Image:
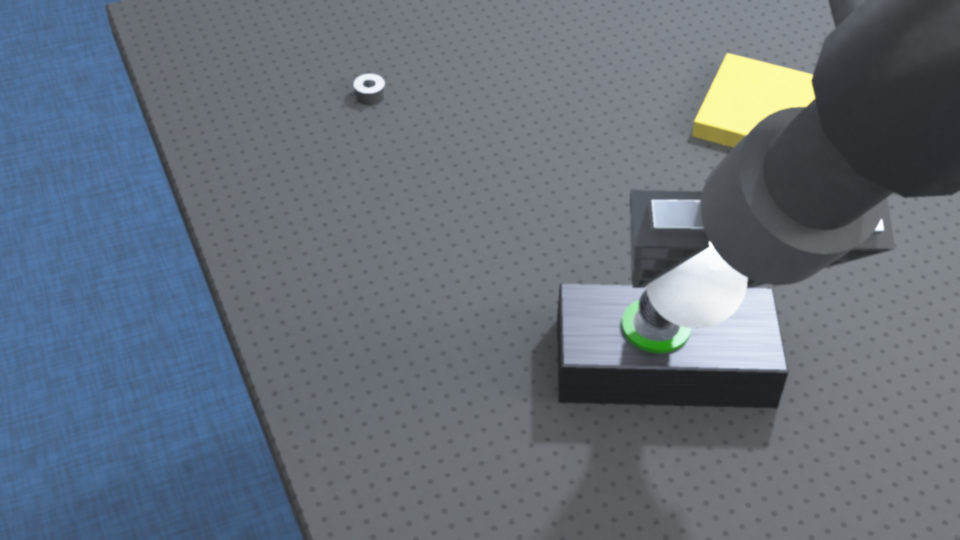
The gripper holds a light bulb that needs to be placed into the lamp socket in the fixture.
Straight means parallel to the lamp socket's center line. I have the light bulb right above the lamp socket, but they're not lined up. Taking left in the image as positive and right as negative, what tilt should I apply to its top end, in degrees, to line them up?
16°
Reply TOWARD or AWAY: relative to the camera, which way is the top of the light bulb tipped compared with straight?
TOWARD
